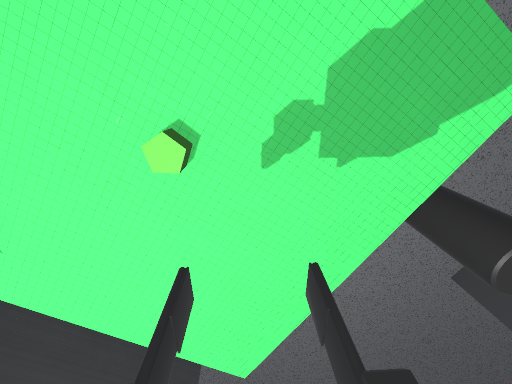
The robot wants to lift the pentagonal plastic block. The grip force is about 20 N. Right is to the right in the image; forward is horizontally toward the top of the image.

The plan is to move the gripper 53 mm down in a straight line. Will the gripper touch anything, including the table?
No.
